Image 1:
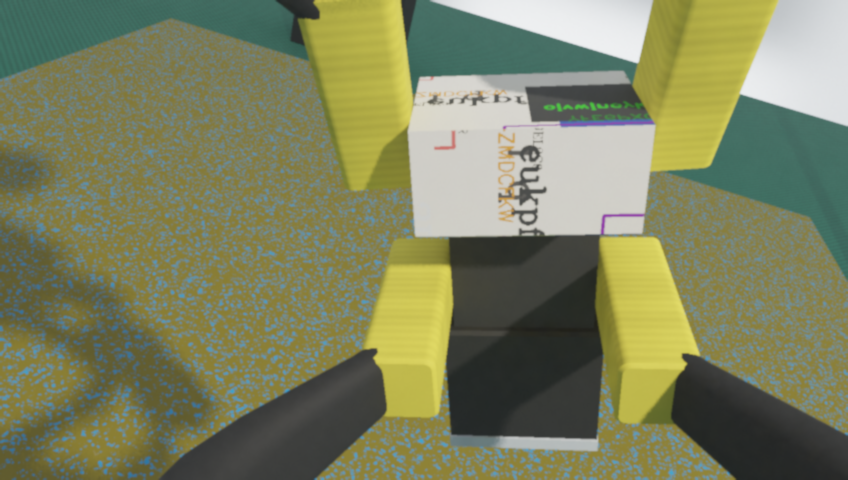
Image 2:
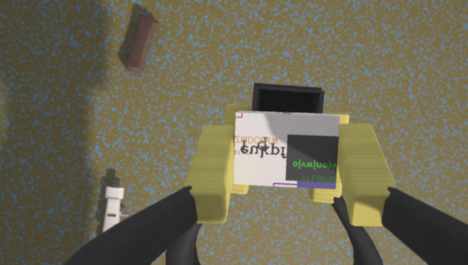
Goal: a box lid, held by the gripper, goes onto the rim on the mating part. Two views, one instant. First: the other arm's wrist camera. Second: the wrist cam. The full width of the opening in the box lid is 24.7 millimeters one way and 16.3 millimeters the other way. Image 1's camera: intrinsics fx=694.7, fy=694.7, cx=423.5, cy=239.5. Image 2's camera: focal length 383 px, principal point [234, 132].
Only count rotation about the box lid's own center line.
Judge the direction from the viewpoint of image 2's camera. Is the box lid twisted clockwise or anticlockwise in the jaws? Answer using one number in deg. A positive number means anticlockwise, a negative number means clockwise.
-3

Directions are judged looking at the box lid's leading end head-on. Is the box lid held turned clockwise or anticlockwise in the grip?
anticlockwise

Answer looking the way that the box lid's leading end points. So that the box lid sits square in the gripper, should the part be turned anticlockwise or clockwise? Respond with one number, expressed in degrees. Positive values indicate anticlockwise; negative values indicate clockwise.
3
